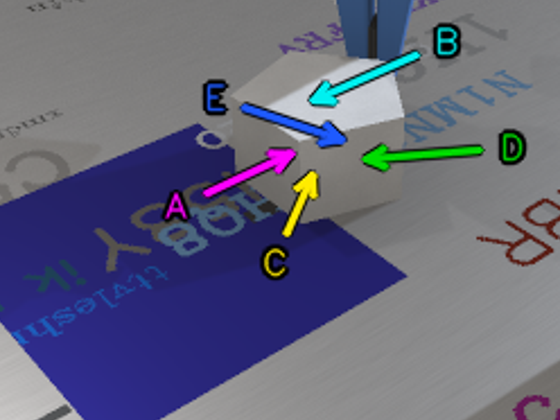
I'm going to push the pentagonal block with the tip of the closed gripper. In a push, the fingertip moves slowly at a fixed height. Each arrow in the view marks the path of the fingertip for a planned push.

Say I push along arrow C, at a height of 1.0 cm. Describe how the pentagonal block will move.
It slides along with almost no turn.
